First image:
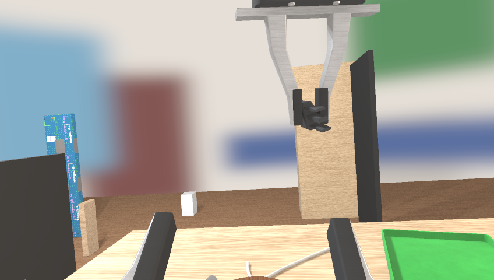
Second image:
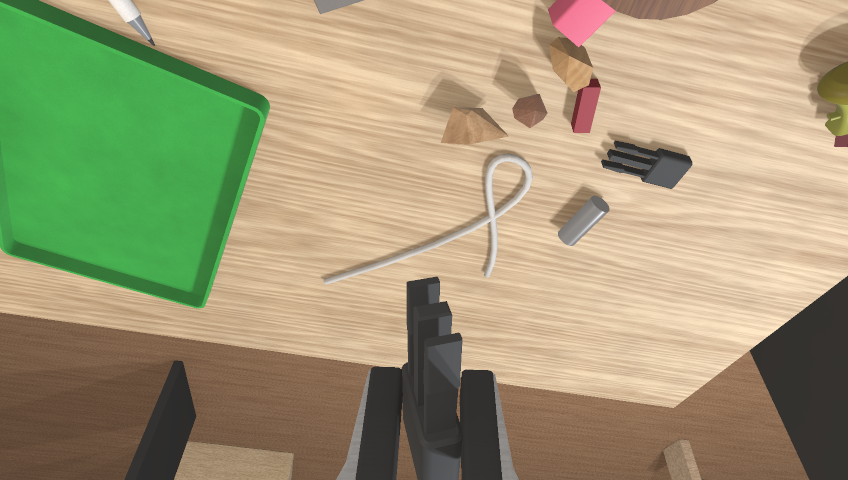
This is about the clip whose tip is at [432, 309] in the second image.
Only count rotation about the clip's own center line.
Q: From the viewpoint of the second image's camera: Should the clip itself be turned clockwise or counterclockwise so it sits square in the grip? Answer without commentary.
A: Clockwise
